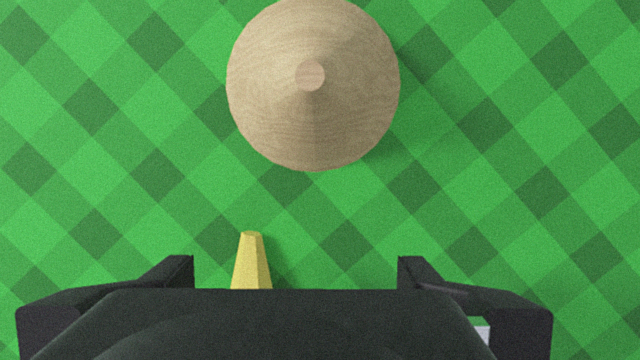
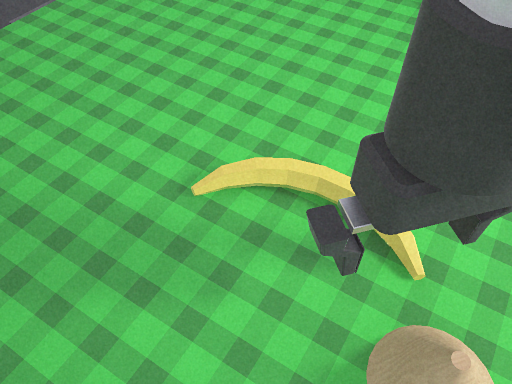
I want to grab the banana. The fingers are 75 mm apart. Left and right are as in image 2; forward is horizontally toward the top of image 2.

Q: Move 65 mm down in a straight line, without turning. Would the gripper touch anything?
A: Yes.
